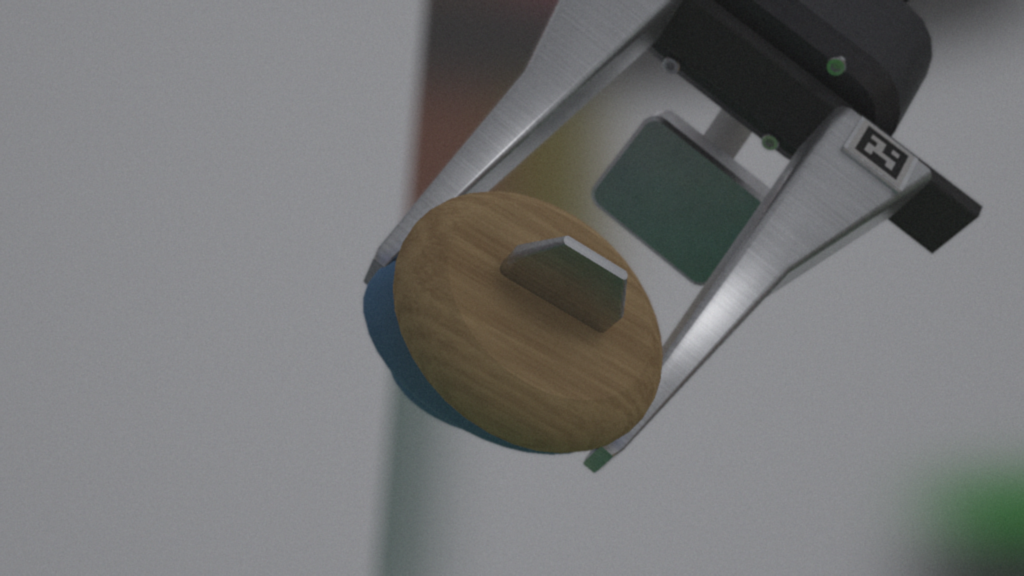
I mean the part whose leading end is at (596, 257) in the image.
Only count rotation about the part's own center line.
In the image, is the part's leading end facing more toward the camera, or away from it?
toward

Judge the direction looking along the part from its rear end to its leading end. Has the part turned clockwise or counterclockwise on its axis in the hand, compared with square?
clockwise

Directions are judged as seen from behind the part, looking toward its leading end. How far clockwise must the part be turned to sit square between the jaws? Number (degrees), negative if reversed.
-18
